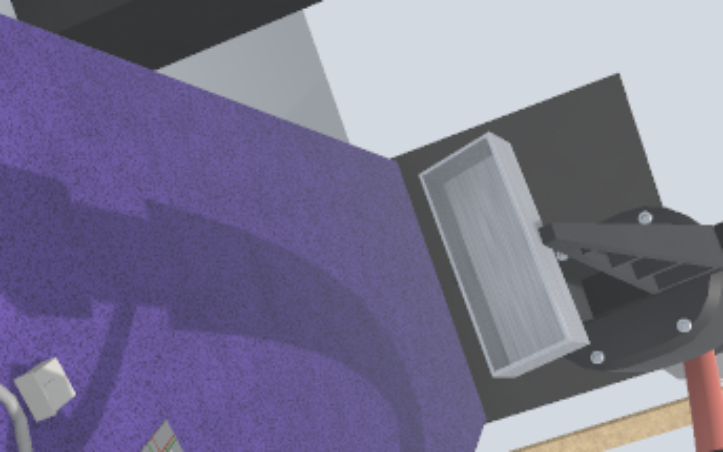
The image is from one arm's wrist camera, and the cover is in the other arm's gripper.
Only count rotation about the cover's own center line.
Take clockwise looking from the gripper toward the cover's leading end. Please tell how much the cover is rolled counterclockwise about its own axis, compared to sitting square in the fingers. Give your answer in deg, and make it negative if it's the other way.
-3
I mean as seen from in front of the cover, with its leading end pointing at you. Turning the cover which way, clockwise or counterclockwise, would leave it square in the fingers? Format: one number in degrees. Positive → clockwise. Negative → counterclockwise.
+3
